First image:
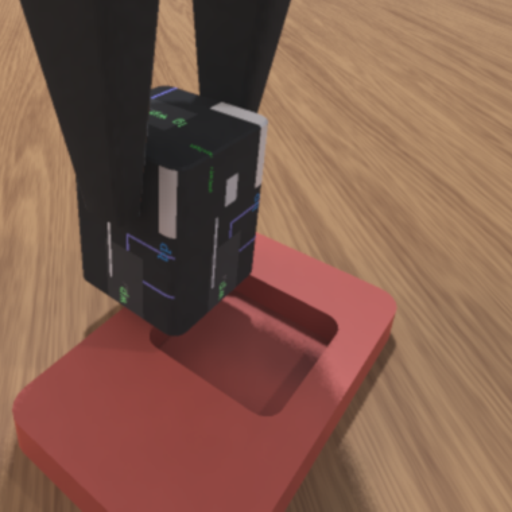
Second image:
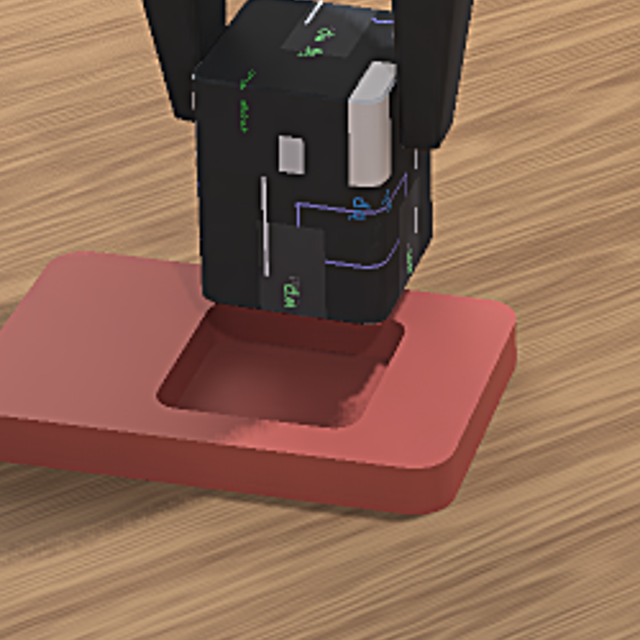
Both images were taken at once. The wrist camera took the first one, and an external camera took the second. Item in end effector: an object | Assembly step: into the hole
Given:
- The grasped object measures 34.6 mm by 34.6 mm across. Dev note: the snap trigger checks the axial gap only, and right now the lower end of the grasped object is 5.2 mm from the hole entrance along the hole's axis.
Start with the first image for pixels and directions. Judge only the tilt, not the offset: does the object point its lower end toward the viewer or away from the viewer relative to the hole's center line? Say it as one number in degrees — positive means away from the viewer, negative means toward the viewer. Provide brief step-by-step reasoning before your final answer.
If it were straight, the object would be seen about 49° from end-on
It's seen about 50° from end-on
Its top leans 50 - 49 = 1° away from the viewer, so its lower end points toward the viewer
Answer: -1
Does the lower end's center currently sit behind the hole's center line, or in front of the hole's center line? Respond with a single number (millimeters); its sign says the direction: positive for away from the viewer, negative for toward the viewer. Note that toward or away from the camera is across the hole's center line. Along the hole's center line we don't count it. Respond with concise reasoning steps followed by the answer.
The first image: lower end at [168, 273], hole at [244, 330]
The second image: lower end at [318, 267], hole at [282, 362]
Let g be the gap along the axis, d the offset away from the first image's camera, and s the offset to the right in the first image
s ≈ -20.5 mm
In the first image it looks 11.8 mm out along the axis: 0.69 g + 0.72 d + 0.07 s = 11.8
In the second image it looks 7.3 mm across the axis (right is positive): 0.96 d + 0.27 s = 7.3
Solving: g = 5.2 mm, d = 13.4 mm
Answer: 13.4
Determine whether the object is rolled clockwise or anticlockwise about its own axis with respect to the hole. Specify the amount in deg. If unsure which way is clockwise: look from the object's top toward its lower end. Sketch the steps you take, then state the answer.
Across its lower end, its midline runs from [124, 247] to [218, 302]
Matched to the hole, that would run from [124, 247] to [219, 301]
So it's rolled about 1° clockwise
Answer: 1° clockwise
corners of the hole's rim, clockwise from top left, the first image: [141, 337], [225, 262], [344, 322], [271, 425]
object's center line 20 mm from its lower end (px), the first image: [169, 211]
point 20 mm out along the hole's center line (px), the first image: [250, 268]
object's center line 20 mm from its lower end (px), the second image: [316, 172]
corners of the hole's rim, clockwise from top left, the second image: [215, 297], [411, 321], [353, 431], [148, 405]
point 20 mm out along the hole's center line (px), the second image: [278, 265]
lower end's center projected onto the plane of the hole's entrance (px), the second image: [319, 291]
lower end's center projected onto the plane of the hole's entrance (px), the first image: [168, 287]
